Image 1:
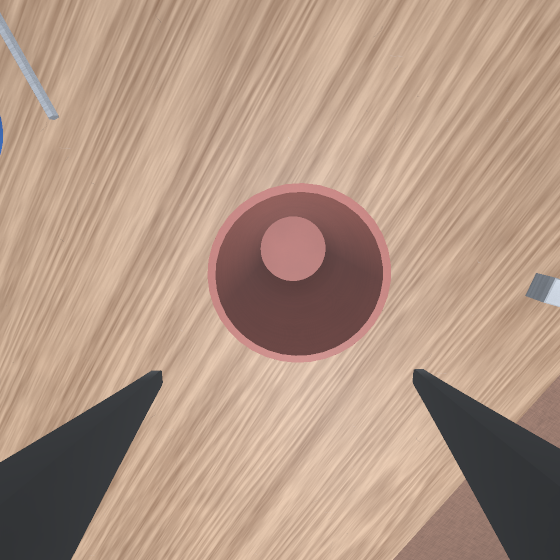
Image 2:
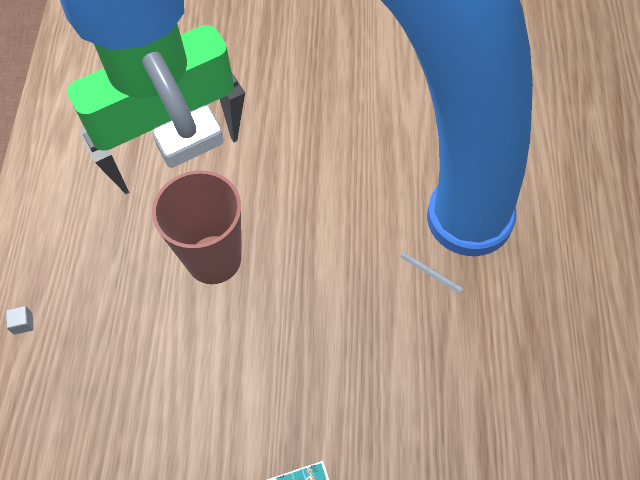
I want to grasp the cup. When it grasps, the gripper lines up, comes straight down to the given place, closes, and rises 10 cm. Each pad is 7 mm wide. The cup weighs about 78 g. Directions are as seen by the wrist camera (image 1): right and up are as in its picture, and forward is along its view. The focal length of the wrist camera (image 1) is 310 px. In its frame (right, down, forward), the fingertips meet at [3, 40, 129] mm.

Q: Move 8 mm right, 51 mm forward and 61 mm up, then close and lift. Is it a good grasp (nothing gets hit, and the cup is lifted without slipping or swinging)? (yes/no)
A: yes

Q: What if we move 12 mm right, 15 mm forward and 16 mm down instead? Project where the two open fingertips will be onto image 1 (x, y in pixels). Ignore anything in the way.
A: [200, 400] and [424, 399]

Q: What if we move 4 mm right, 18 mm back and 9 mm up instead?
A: [155, 367] and [446, 366]

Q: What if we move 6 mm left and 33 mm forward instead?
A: [175, 356] and [374, 355]

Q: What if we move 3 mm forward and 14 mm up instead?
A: [164, 340] and [409, 339]

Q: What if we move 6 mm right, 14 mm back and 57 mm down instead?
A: [162, 540] and [445, 542]

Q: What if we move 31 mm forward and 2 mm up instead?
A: [185, 353] and [386, 352]

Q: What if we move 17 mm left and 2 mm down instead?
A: [120, 381] and [370, 380]

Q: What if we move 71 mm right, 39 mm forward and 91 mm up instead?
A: [319, 186] and [513, 183]
